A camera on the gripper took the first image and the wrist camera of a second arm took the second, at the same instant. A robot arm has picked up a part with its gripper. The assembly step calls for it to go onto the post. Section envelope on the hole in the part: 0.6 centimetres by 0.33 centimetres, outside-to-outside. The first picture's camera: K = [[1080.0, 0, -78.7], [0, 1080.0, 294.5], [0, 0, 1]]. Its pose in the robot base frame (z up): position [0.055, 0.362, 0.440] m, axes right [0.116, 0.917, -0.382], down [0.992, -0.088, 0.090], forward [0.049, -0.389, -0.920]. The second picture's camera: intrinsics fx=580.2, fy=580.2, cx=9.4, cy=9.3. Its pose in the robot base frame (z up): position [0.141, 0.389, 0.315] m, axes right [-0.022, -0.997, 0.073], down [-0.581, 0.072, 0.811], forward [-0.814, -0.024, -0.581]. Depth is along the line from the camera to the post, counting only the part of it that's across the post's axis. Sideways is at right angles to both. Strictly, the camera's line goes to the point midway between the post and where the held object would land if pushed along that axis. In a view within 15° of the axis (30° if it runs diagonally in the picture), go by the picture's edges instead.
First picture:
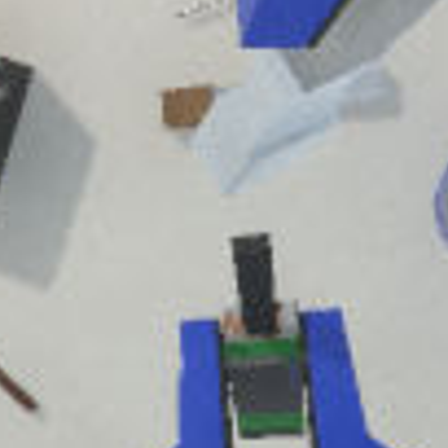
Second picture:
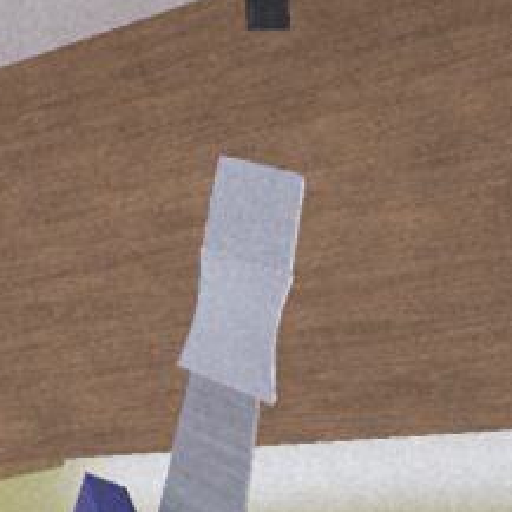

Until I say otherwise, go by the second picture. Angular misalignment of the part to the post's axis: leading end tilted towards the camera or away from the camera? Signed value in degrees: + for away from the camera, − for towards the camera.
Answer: 18
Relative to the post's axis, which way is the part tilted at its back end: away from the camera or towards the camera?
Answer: towards
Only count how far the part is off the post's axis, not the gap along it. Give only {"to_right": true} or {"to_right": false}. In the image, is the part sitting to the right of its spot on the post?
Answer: {"to_right": false}
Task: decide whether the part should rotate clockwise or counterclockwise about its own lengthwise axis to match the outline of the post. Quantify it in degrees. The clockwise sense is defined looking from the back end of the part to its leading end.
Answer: 27 deg clockwise
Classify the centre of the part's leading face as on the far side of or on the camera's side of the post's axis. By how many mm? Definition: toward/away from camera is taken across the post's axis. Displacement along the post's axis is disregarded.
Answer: 2 mm to the far side
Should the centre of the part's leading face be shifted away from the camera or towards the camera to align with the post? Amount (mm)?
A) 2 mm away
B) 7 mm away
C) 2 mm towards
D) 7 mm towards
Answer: C
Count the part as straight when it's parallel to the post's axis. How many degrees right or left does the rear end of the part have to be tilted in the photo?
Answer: 11° right.
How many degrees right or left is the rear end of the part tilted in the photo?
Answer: 11° left.
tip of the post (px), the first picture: x=251, y=243
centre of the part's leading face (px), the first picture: x=246, y=150
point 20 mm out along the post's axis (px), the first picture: x=243, y=177
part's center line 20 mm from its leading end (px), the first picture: x=290, y=91
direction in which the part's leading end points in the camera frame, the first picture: [0.03, 0.22, 0.98]
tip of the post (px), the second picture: x=267, y=30
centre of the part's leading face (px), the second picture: x=262, y=169
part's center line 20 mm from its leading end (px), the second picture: x=240, y=298
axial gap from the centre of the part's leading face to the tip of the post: 23 mm
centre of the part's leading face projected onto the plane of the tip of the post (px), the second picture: x=257, y=31
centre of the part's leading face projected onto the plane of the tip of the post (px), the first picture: x=254, y=228
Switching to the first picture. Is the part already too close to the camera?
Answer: No
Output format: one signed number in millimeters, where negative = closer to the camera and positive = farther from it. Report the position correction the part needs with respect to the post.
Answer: -3
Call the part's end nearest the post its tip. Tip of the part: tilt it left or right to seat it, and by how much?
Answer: Right by 17°
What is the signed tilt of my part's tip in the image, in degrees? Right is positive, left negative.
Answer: -17°
